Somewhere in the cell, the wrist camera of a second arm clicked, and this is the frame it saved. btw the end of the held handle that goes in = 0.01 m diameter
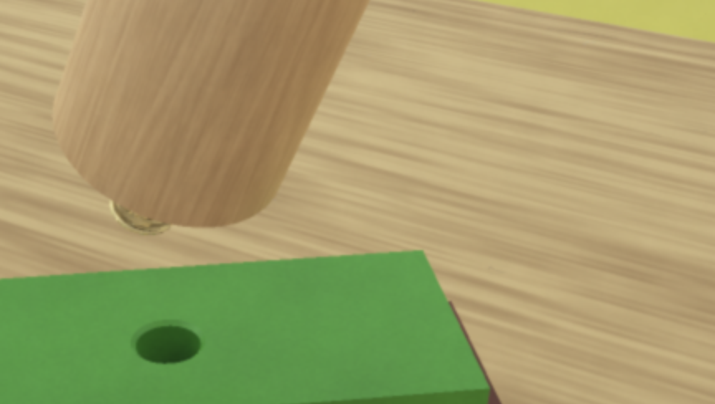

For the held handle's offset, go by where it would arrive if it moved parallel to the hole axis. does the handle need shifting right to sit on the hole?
yes

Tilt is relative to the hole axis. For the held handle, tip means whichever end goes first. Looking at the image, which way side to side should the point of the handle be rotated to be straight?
Right

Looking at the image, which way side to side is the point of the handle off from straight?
Left

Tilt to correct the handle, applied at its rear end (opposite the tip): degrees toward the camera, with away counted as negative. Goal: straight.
-17.4°

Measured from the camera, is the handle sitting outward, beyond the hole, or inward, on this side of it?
Inward

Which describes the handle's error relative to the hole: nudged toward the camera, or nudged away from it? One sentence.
It's nudged toward the camera.

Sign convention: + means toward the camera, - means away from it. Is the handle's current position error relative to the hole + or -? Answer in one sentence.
The error is +.
